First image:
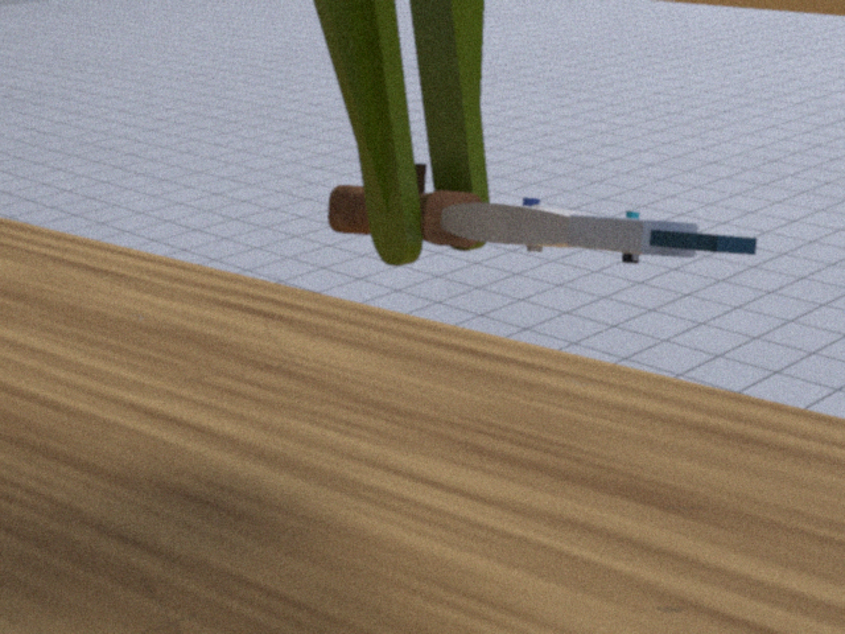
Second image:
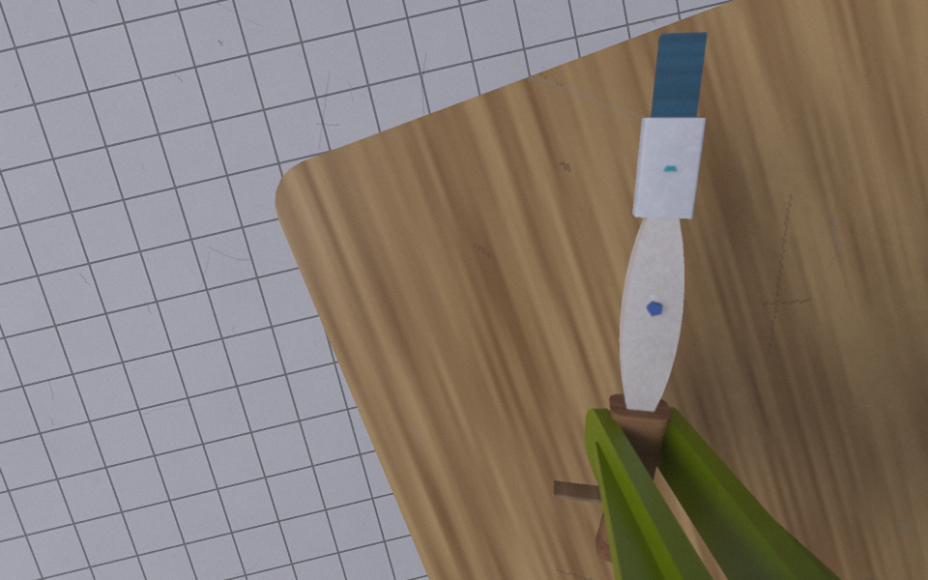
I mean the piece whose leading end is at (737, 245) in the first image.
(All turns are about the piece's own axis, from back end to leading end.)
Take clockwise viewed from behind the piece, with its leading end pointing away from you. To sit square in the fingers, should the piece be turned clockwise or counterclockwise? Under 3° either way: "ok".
clockwise
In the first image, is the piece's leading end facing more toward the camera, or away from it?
toward
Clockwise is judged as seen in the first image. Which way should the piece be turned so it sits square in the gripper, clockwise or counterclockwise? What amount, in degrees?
13° counterclockwise
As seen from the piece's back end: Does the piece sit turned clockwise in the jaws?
no
